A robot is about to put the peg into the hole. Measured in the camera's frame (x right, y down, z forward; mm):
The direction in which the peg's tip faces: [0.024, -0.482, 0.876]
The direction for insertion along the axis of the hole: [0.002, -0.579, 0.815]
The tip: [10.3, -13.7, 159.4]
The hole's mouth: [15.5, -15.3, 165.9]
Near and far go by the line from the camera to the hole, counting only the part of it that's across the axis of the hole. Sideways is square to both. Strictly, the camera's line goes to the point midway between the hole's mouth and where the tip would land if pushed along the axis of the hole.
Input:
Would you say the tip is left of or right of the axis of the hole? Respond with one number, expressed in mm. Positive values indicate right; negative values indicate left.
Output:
-4.8
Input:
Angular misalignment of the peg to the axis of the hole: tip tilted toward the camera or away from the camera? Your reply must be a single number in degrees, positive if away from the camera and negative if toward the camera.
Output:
+6.7
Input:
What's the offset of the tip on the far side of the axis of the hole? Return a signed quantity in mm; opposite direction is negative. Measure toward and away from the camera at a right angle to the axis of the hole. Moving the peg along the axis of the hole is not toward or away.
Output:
-3.2
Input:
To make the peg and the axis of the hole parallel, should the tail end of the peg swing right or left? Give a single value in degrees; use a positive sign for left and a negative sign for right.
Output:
-0.3
